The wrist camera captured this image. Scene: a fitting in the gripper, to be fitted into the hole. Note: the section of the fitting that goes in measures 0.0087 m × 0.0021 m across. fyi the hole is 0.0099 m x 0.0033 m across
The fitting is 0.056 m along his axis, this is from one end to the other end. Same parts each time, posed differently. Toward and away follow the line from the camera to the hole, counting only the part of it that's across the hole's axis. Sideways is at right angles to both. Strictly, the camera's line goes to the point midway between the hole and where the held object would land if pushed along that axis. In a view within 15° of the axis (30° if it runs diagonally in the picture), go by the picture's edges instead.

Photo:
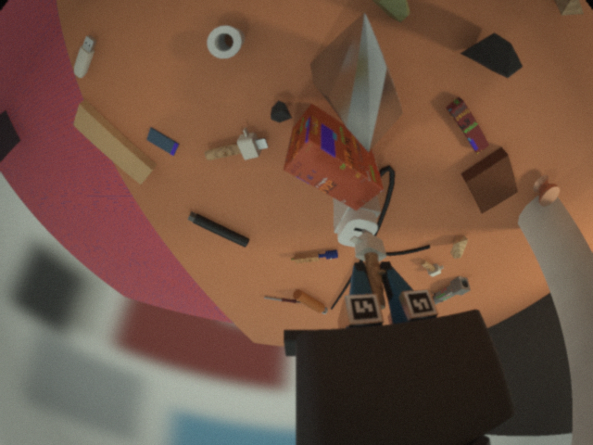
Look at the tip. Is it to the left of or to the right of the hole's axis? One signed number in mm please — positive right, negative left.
+5
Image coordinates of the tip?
(367, 231)
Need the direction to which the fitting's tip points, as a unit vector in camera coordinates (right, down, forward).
[0.06, -0.76, 0.65]
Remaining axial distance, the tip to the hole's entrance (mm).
8 mm

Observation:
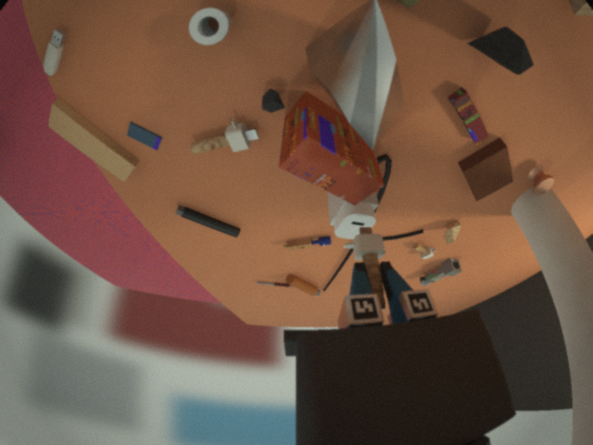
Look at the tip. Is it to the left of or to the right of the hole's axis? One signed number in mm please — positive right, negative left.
+5
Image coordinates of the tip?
(365, 228)
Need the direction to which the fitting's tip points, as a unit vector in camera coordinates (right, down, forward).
[-0.01, -0.86, 0.52]
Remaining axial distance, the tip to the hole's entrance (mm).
9 mm

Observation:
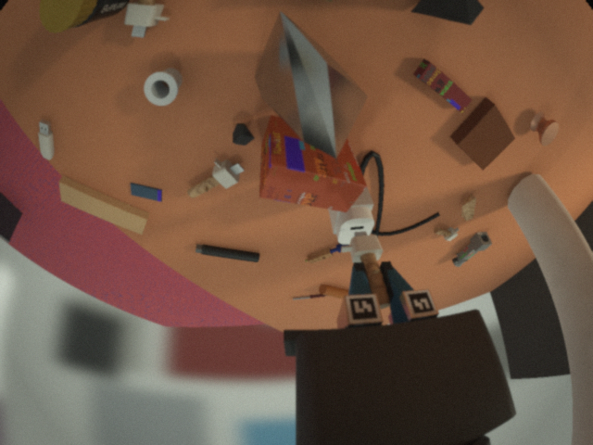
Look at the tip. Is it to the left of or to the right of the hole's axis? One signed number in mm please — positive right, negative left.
+1
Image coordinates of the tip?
(359, 232)
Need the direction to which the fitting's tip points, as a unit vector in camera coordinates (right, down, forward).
[-0.08, -0.74, 0.67]
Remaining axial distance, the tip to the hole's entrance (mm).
6 mm

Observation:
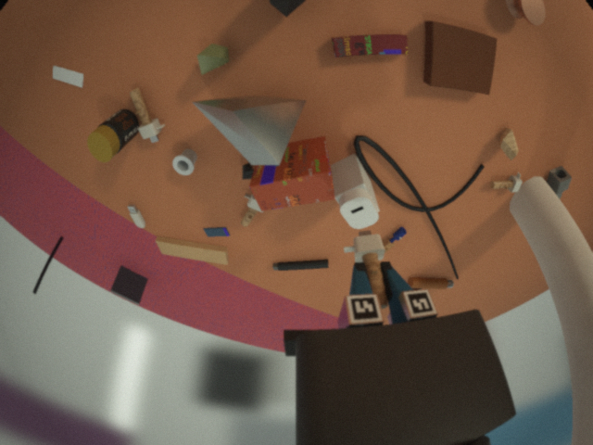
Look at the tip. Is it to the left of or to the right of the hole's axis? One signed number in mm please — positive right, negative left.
+2
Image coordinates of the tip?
(364, 231)
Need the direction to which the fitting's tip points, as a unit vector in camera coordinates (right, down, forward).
[0.01, -0.76, 0.65]
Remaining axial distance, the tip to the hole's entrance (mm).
23 mm

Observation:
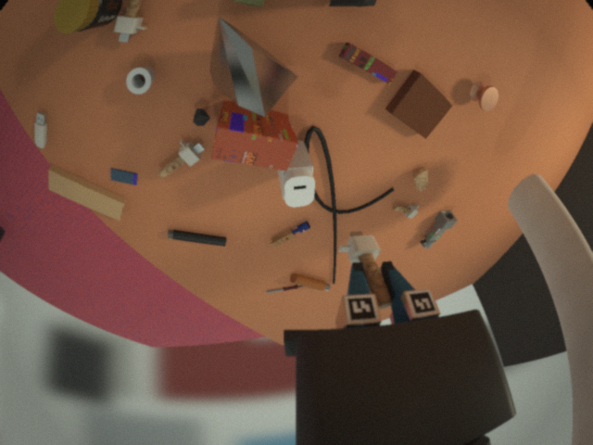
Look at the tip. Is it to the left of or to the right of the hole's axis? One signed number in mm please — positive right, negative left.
+28
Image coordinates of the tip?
(355, 232)
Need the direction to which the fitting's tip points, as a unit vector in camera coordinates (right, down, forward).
[-0.17, -0.74, 0.65]
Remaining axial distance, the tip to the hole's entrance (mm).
54 mm

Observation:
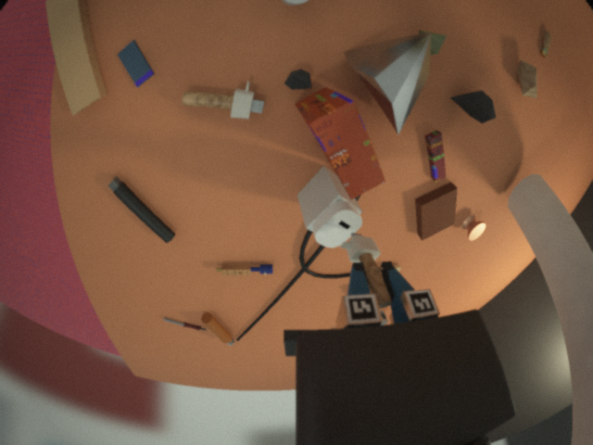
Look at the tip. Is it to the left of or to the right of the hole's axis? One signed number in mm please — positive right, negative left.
+5
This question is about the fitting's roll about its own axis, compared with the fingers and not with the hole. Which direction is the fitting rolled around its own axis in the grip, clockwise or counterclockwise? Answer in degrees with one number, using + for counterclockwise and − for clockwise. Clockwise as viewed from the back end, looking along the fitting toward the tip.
-23
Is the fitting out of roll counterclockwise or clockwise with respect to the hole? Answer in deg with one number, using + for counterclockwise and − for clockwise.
+16
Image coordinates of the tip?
(355, 234)
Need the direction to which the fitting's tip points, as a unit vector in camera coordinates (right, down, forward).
[-0.14, -0.69, 0.70]
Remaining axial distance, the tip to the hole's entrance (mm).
5 mm

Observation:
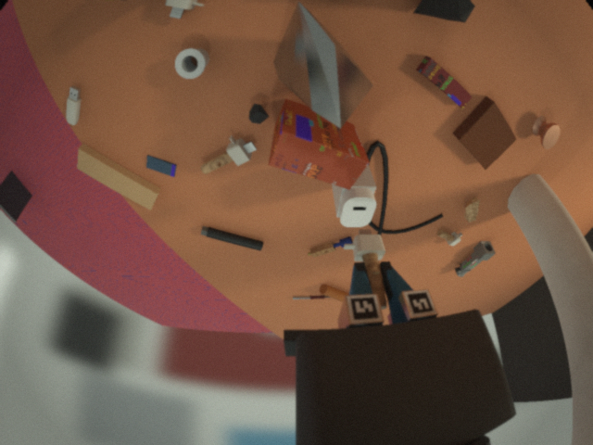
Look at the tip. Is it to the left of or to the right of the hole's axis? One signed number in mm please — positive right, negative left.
0
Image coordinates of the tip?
(364, 230)
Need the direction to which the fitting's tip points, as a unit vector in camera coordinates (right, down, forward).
[0.00, -0.79, 0.61]
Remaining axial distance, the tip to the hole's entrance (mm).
21 mm
